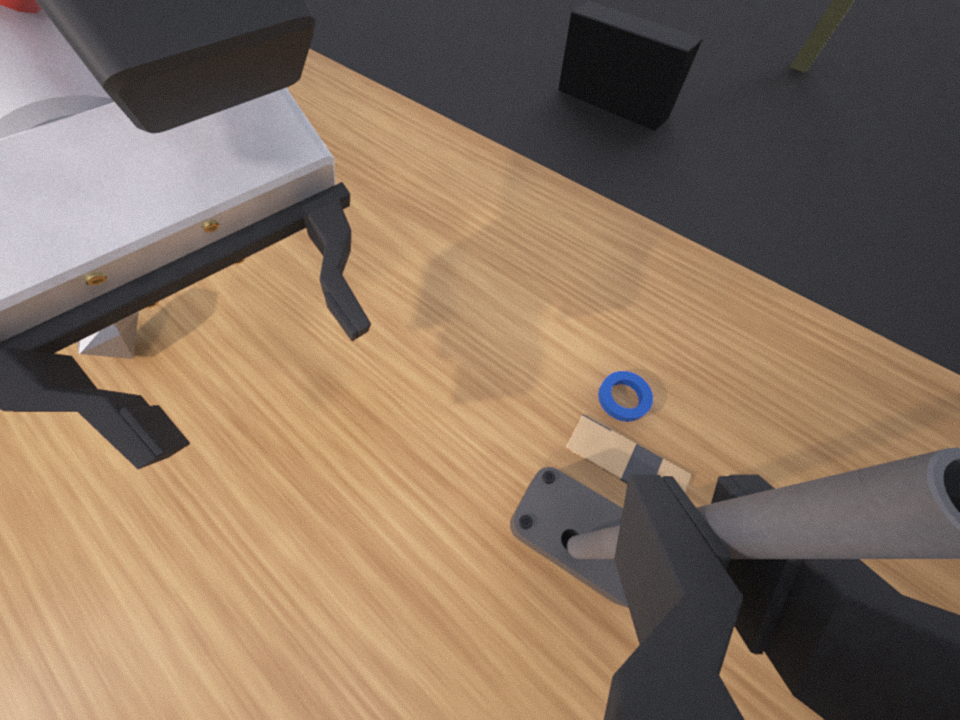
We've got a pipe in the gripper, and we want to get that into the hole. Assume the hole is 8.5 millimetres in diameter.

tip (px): (577, 547)
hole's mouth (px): (571, 539)
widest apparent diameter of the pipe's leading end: 24 px
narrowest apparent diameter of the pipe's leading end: 20 px
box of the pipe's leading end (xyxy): [567, 535, 588, 558]
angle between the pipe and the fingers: 49 degrees
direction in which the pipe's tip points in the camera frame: [-0.01, 0.47, 0.88]
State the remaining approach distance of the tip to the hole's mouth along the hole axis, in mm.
Can't tell exactly from nearly end-on: probably 0 to 13 mm. A look from the side would settle it.
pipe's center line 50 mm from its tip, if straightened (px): (618, 543)
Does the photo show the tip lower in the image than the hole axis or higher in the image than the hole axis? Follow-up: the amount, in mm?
lower, 3 mm
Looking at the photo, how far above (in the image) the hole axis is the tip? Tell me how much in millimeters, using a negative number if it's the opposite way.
-3
